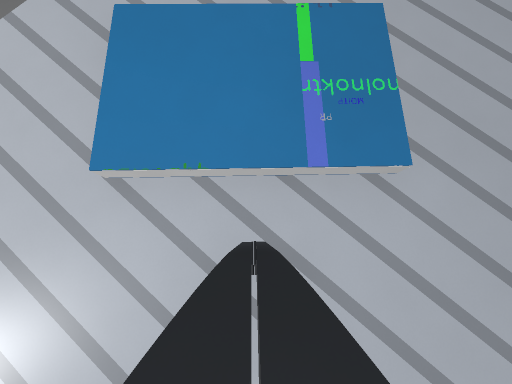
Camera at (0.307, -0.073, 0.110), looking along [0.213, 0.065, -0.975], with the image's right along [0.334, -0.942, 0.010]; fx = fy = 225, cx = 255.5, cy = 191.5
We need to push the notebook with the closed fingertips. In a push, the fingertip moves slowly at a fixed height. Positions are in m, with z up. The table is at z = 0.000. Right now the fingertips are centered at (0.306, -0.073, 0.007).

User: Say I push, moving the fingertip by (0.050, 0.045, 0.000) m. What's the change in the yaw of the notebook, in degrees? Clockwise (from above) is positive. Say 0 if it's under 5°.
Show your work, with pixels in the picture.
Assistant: The push goes from (253, 245) to (203, 120).
In the picture, it goes mostly up.
The center of mass is at (251, 86).
The push's line passes left of the center of mass.
Pushing up, left of the center of mass, turns it clockwise.
Answer: 16

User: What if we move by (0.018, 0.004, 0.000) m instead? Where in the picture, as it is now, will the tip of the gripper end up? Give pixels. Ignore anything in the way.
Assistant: (258, 204)
